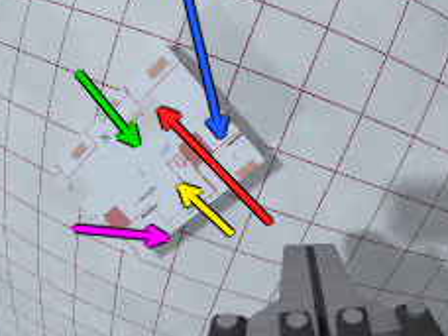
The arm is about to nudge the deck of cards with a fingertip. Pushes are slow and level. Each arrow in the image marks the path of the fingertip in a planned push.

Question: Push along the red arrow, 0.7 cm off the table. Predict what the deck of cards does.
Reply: It slides, and turns counterclockwise by about 45° (seen from above).
